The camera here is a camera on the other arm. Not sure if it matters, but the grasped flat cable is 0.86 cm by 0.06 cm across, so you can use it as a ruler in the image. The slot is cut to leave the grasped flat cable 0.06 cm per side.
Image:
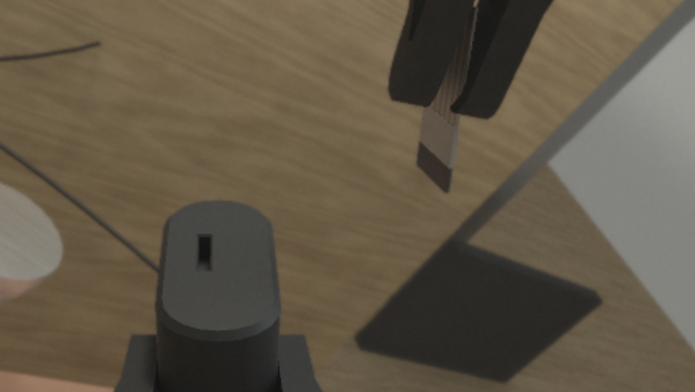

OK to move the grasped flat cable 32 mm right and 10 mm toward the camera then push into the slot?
No. That move goes the wrong way. Tilt the grasped flat cable's rear end 5° away from the camera, pivoting on its tip. Roll it 18° clockwise, as seen from its rear end. Shift the grasped flat cable 32 mm left and 10 mm toward the camera. Then slide it straight in.
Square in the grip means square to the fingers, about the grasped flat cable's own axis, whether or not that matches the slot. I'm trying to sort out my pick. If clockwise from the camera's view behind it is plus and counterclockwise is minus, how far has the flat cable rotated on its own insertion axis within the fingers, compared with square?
-19°
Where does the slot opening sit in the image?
[204, 251]
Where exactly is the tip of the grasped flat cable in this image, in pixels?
[432, 178]
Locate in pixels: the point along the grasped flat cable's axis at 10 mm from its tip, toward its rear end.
[441, 114]
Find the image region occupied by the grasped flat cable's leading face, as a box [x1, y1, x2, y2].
[415, 164, 448, 193]
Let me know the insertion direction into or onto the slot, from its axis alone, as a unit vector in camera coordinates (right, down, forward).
[0.00, 0.82, 0.57]
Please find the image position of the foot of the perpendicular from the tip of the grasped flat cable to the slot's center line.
[203, 195]
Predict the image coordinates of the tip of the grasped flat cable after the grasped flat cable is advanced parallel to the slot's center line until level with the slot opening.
[423, 233]
